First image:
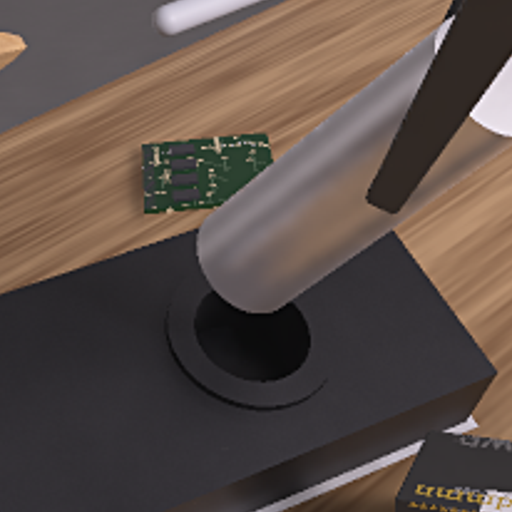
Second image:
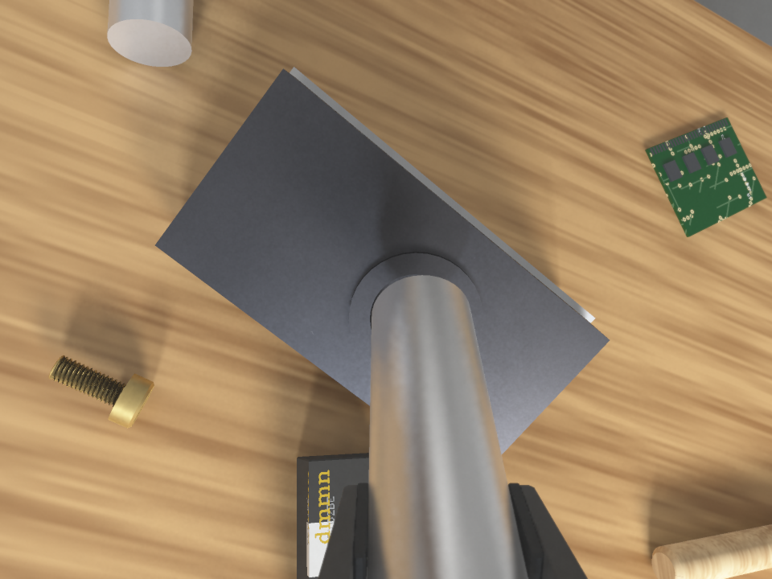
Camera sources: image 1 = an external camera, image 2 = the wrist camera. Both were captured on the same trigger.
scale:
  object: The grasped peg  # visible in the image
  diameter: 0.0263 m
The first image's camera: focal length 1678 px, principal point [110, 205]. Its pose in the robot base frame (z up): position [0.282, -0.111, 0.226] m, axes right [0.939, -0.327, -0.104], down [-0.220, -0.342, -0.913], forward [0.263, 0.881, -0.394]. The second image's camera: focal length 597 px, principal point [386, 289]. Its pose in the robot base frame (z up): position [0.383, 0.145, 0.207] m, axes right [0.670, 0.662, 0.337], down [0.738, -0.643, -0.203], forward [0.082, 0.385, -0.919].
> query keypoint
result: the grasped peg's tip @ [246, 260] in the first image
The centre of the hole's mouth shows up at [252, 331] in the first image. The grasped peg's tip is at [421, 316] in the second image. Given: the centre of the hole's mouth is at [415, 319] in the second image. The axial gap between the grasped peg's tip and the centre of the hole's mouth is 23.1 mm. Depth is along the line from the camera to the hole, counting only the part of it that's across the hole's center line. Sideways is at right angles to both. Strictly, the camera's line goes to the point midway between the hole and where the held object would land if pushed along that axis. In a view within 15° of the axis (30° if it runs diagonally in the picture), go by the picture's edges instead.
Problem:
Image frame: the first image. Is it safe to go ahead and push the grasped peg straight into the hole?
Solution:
No. Swing the grasped peg's rear end 21 degrees left, pivoting on its tip. Move the grasped peg 8 mm right. Then slide it straight in.
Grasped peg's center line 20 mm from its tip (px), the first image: [297, 221]
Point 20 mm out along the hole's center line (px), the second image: [419, 340]
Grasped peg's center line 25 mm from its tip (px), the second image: [427, 381]
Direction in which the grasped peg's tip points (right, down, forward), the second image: [-0.01, -0.56, 0.83]
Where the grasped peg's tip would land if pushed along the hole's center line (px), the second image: [416, 295]
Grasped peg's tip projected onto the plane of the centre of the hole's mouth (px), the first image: [223, 317]
